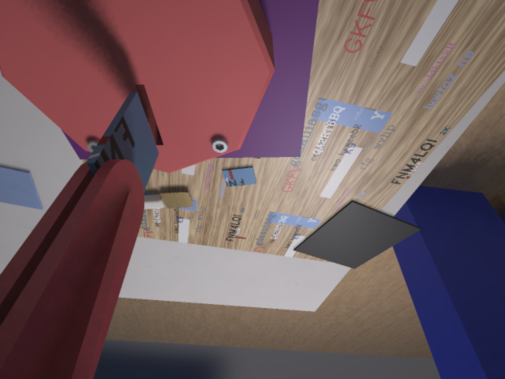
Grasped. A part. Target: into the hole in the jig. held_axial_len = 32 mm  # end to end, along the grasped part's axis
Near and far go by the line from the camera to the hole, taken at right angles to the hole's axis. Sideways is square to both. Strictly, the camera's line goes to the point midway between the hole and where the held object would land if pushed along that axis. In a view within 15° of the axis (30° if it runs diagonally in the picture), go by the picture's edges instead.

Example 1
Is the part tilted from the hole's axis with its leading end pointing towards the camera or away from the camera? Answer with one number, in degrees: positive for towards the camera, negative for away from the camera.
0
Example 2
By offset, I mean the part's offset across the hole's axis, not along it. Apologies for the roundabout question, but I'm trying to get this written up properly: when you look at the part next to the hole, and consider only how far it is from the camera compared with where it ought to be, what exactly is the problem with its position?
It's too close to the camera
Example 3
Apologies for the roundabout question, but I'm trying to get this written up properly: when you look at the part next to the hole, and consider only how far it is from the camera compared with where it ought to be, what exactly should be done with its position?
Move it farther from the camera
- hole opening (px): (150, 117)
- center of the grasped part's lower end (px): (146, 125)
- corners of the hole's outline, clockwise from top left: (134, 84), (143, 84), (163, 145), (156, 145)
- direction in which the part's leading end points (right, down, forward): [0.02, -0.73, 0.68]
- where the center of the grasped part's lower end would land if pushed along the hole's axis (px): (152, 112)
